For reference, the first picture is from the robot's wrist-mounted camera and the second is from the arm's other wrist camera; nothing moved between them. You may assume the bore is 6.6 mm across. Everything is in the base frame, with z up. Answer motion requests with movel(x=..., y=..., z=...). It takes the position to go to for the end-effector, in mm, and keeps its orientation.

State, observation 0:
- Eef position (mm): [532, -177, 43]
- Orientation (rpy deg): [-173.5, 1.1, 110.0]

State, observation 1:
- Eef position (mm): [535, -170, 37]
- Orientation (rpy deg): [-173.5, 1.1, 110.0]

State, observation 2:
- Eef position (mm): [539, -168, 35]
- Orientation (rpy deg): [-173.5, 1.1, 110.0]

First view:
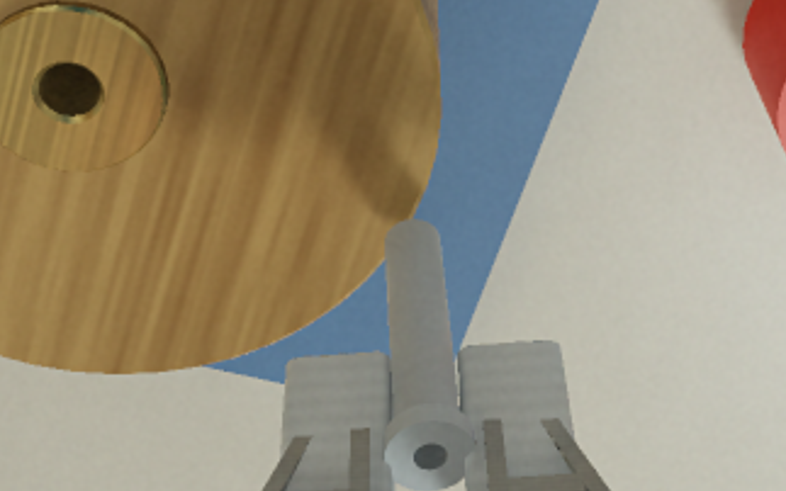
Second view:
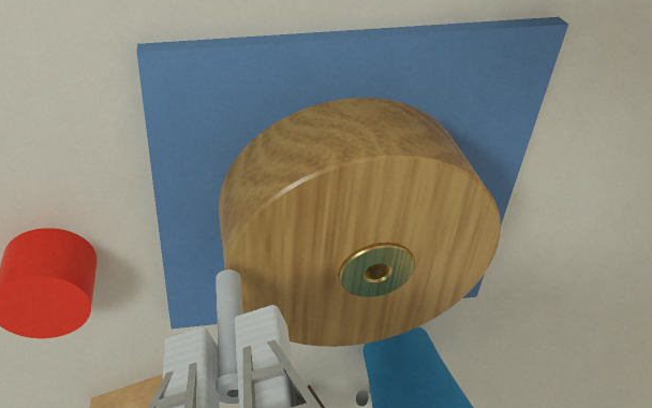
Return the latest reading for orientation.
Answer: [-173.5, 1.1, 110.0]

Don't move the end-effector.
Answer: movel(x=539, y=-168, z=35)
